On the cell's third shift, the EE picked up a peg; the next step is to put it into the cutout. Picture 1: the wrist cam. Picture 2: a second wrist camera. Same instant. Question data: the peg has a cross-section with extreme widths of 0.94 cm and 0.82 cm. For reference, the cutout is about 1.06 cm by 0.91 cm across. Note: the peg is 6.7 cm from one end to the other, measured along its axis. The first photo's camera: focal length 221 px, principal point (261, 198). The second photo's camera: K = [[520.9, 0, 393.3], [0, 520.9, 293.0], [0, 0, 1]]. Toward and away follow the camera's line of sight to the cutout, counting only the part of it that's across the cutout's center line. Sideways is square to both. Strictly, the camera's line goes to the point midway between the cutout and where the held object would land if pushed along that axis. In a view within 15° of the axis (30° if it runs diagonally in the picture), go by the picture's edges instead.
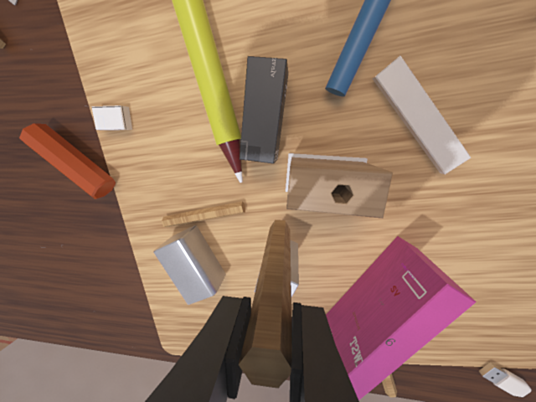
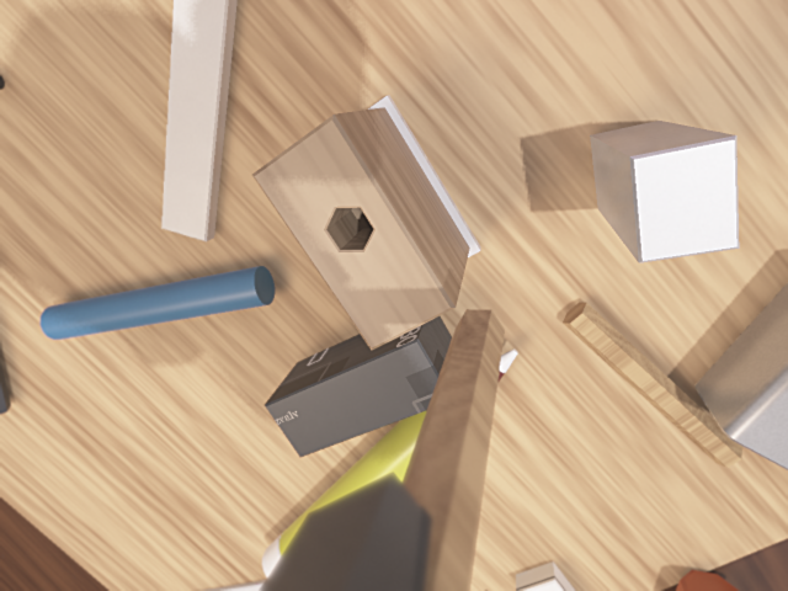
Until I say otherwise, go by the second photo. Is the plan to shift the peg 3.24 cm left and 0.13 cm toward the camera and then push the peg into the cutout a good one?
Not yet. Tilt the peg's back end 2.6° right, pivoting on its tip. Roll it 2.4° clockwise, as seen from its back end. Then make that move, and slide it straight in.
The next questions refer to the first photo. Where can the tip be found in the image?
(279, 228)
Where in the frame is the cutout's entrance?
(342, 194)
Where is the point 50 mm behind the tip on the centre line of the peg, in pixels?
(272, 300)
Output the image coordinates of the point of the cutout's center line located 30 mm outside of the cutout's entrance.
(359, 215)
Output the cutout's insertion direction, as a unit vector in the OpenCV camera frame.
[0.15, -0.26, 0.95]
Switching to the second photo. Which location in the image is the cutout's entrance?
(349, 229)
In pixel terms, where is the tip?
(479, 329)
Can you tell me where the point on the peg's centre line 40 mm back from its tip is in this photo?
(446, 465)
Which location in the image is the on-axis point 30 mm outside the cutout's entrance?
(297, 275)
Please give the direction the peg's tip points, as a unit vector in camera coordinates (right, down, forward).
[0.25, -0.35, 0.90]
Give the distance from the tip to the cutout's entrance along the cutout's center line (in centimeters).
1.21 cm
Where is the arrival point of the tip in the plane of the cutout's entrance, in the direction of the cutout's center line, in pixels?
(482, 305)
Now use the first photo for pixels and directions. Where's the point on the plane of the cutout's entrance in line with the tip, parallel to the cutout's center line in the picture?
(281, 219)
